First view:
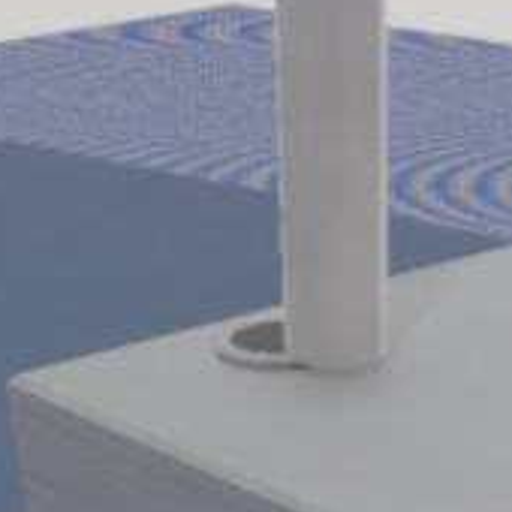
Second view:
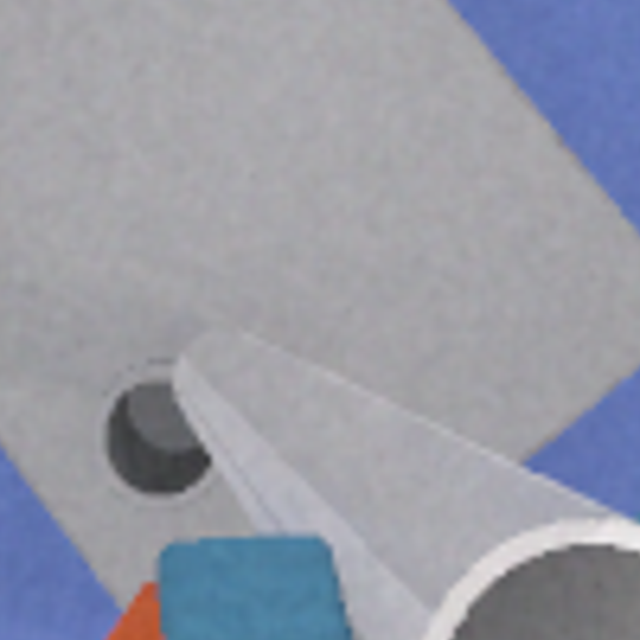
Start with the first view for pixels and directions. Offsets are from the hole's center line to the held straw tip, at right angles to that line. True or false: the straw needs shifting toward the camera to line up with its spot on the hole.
False
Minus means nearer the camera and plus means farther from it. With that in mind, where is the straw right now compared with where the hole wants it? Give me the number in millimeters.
-7.0 mm
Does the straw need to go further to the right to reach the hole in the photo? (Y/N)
N
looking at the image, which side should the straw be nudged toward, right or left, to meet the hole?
left
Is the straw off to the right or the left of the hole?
It's off to the right.
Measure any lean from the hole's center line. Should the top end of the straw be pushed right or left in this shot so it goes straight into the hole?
Left.
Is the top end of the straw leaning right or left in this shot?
Right.
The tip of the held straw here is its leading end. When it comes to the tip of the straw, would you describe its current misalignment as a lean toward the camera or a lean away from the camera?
Away
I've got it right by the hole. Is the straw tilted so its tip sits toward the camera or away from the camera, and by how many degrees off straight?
Tip away from the camera, 5.7°
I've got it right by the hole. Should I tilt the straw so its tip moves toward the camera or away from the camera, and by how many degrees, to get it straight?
Tip toward the camera, 5.7°
